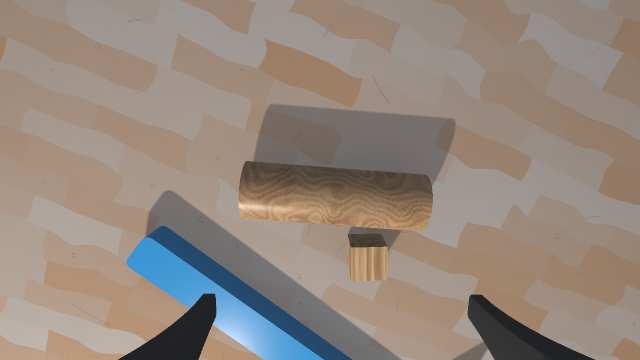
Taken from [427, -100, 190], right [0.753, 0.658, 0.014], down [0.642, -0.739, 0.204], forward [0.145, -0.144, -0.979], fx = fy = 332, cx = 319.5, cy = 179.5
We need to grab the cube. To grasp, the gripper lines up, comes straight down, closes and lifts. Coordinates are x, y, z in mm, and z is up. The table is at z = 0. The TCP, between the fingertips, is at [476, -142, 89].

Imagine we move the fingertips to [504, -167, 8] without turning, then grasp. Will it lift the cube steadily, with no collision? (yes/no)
no

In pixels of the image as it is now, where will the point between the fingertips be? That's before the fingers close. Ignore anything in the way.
[338, 283]
